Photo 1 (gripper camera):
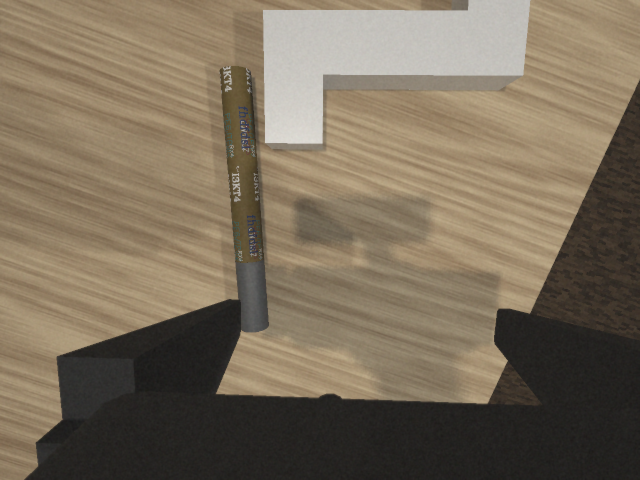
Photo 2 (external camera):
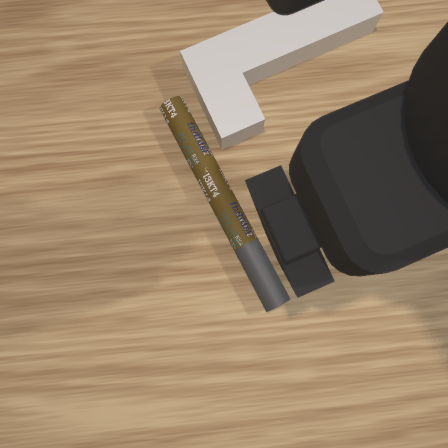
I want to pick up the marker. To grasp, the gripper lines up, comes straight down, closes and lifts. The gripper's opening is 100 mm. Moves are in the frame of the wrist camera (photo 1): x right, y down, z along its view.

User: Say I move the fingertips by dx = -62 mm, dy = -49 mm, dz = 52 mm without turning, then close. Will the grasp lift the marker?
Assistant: Yes.

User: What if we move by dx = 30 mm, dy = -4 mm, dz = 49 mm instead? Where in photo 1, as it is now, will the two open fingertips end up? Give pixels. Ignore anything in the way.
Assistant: (318, 287) and (501, 294)

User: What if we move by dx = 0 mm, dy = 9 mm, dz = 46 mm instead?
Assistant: (262, 312) and (448, 318)
